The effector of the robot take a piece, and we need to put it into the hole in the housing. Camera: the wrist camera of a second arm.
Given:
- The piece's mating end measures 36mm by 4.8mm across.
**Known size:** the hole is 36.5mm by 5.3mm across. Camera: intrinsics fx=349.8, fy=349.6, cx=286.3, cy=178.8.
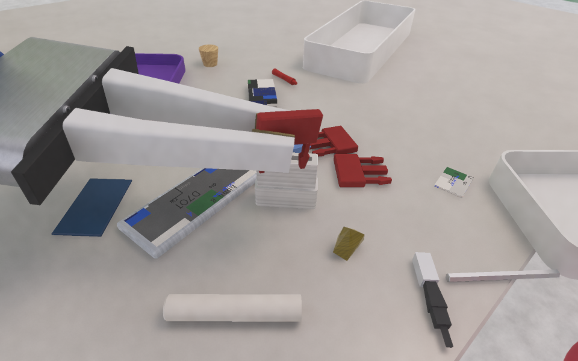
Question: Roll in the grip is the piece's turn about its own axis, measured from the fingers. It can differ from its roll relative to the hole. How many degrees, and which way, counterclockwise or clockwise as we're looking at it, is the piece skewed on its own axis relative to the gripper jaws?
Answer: 21 degrees counterclockwise

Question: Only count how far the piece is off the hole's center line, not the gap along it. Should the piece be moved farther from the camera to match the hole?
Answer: Yes

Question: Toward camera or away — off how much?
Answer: 21.2 mm toward the camera.

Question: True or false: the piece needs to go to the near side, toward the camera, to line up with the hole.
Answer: False

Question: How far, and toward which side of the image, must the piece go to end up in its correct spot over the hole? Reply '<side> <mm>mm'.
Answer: right 3.8mm

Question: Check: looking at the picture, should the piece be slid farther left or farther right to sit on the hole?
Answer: Farther right

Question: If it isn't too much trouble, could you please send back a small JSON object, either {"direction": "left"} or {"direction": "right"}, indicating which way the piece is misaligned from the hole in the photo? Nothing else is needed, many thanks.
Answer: {"direction": "left"}

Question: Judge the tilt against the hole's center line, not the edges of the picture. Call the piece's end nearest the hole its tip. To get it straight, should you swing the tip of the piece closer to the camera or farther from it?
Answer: closer

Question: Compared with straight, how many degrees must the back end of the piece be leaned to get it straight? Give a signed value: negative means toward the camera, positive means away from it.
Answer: +5°

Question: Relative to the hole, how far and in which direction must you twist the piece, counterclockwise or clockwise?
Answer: Twist it 21° clockwise.

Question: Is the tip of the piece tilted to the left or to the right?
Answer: The tip is tilted to the left.
